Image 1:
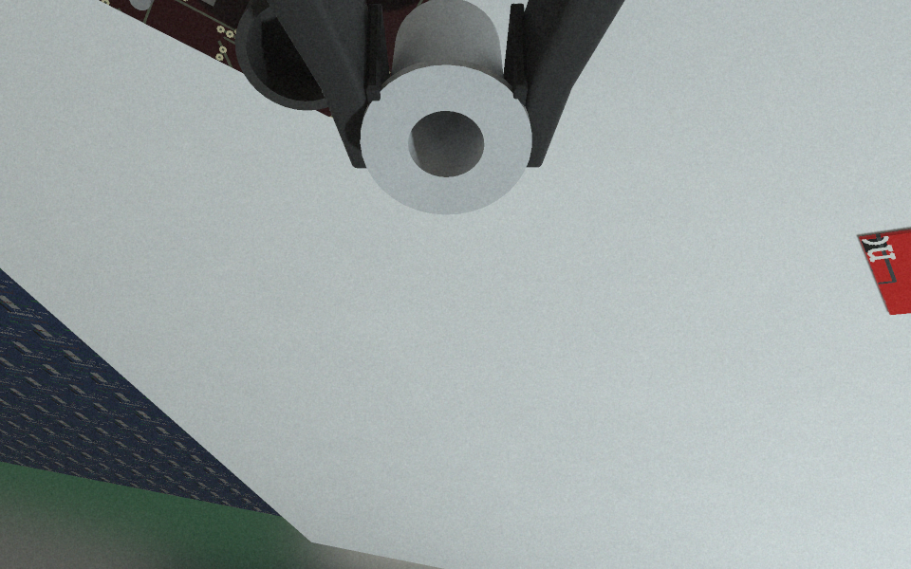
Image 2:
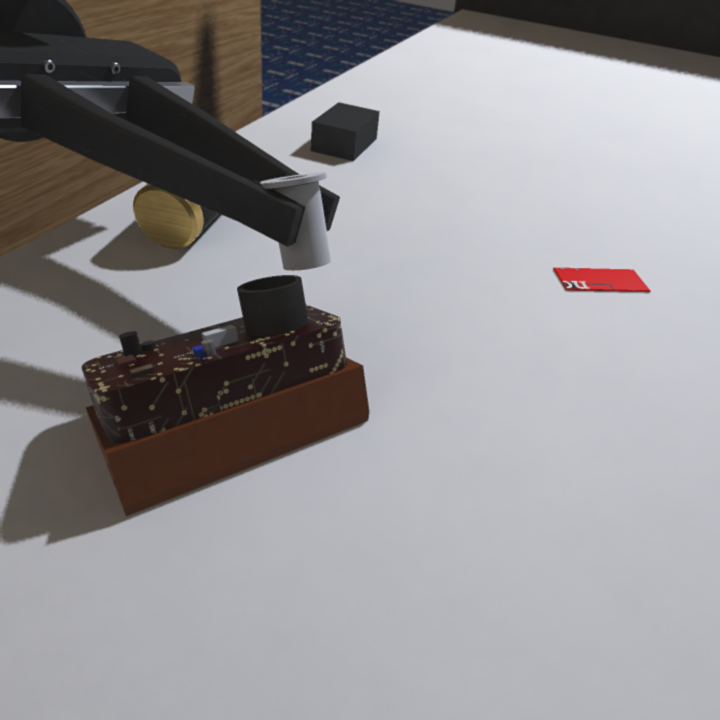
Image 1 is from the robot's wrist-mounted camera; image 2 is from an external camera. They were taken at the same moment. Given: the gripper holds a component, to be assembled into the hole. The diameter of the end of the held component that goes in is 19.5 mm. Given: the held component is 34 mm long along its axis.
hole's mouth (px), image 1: (299, 53)
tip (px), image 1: (447, 49)
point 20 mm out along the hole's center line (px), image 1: (283, 105)
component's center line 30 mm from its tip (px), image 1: (446, 132)
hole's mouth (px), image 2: (269, 283)
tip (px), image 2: (307, 264)
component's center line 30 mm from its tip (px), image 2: (294, 187)
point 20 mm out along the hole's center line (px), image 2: (258, 228)
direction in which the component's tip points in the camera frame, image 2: [0.14, 0.92, 0.36]
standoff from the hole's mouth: 0 mm
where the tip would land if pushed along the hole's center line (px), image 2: (307, 265)
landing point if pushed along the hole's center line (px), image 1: (447, 49)
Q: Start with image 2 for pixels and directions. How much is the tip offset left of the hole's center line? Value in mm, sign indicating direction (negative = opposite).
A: -15
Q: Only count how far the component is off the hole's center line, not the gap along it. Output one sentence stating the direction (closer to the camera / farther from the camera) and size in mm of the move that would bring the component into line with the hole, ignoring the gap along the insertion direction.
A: Move it 23 mm closer to the camera.
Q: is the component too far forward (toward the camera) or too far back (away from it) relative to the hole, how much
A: too far back, 23 mm
